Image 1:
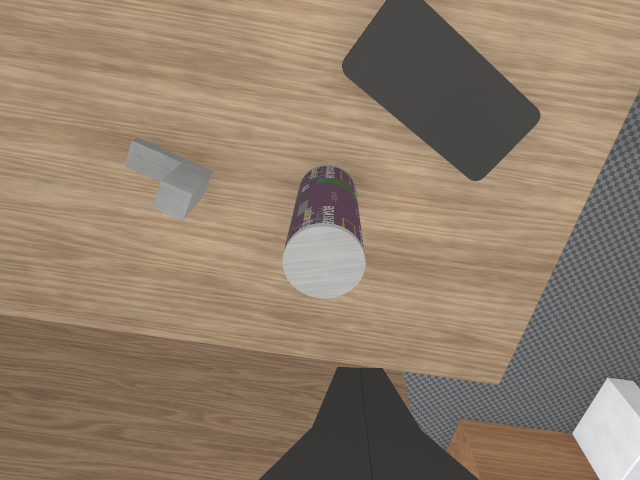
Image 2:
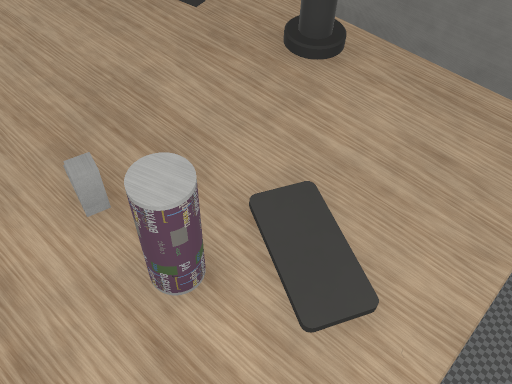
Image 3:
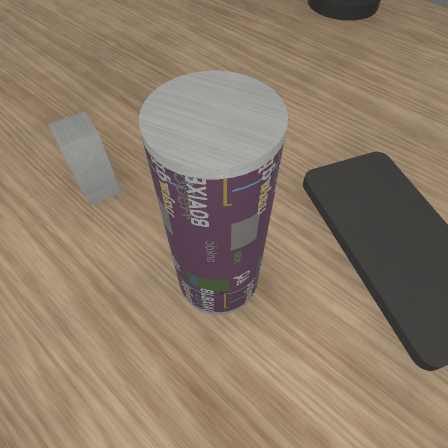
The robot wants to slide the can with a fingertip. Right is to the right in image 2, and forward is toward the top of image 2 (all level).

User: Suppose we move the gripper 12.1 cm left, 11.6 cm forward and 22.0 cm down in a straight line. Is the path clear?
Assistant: Yes
